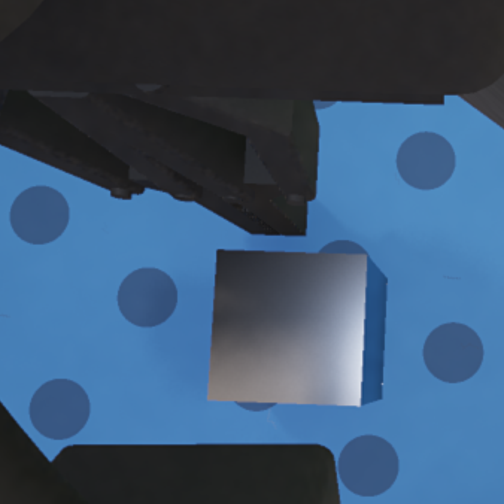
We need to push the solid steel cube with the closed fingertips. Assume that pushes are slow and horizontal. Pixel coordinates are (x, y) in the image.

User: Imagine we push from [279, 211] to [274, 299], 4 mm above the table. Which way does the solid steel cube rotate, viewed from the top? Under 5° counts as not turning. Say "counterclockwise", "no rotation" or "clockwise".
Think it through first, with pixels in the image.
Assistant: In the image, it goes mostly down.
The center of mass is at [308, 332]. Projected to the push's height, it's at [321, 335].
The push's line passes left of the center of mass.
Pushing down, left of the center of mass, turns it counterclockwise.
Answer: counterclockwise
